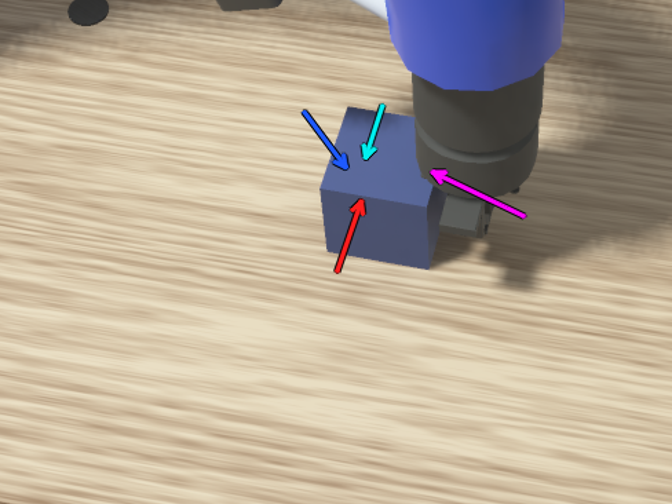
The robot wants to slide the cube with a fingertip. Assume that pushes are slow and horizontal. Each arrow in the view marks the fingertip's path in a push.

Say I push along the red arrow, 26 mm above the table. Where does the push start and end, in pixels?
From (337, 271) to (361, 201)

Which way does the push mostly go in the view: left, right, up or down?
up

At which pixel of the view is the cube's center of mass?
(388, 188)

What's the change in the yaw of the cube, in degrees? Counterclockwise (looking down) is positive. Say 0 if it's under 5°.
-23
